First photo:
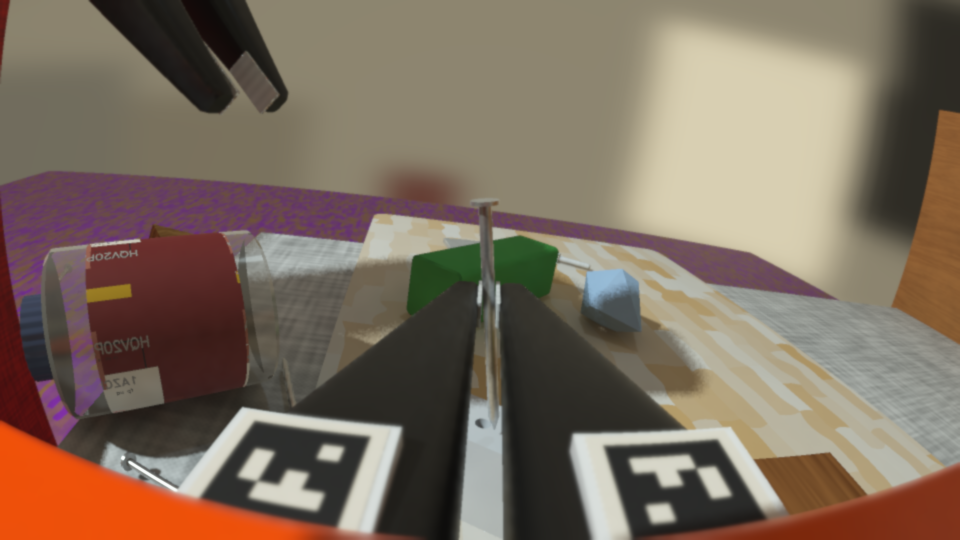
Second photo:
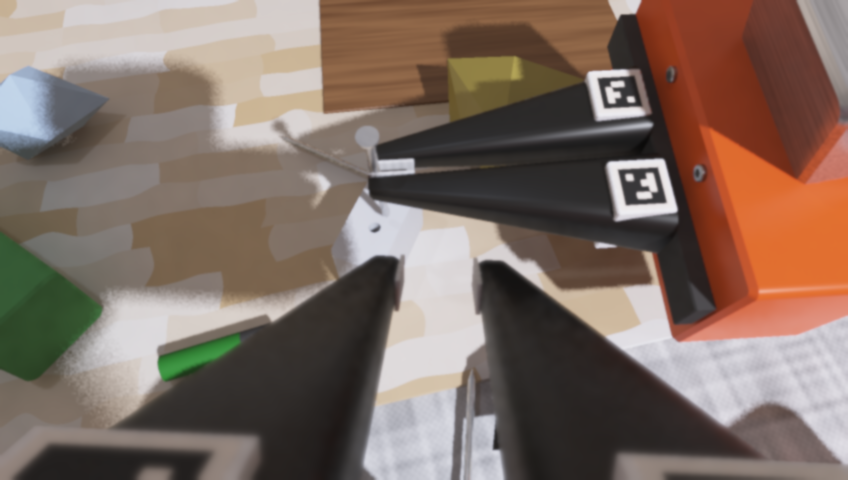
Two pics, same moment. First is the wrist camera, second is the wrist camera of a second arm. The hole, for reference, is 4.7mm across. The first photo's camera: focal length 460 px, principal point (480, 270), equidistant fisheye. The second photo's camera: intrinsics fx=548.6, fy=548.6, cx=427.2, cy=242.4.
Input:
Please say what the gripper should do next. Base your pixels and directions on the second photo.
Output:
Swing the grasped nail's top 2.9 degrees to the right and 11.8 degrees away from the viewer, pivoting on its leading end. Move the grasped nail 5 mm to the left and 2 mm toward the viewer. Then slide it straight in.
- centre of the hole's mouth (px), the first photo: (482, 423)
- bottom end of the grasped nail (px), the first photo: (494, 429)
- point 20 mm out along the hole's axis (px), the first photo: (495, 365)
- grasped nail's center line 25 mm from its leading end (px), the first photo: (491, 349)
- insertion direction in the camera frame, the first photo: [-0.16, 0.94, 0.31]
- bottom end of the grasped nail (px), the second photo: (387, 217)
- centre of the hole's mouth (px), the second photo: (374, 227)
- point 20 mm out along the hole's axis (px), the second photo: (369, 197)
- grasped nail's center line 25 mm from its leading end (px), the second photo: (380, 191)
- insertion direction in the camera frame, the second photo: [0.00, 0.51, 0.86]
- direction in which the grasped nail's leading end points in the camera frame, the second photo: [0.02, 0.31, 0.95]
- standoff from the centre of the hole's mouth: 2 mm
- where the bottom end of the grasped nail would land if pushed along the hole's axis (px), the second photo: (387, 220)
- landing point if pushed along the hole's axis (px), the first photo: (492, 435)

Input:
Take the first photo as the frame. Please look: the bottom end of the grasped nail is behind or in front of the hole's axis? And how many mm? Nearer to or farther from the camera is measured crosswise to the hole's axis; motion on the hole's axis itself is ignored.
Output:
5 mm in front

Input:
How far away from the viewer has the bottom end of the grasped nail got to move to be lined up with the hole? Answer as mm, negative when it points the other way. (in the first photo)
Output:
5
